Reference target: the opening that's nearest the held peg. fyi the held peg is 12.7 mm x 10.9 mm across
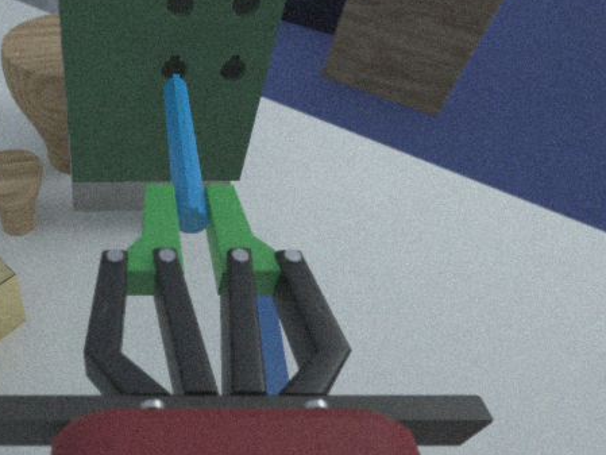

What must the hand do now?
Swing the held peg's rear end 3.1° right, pivoting on its tip. Move the held peg 1.4 mm right and 3.9 mm toward the camera. Then push it straight in.
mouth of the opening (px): (173, 71)
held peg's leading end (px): (174, 87)
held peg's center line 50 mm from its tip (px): (183, 152)
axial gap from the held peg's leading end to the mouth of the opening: 8.5 mm
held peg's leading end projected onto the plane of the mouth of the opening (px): (172, 79)
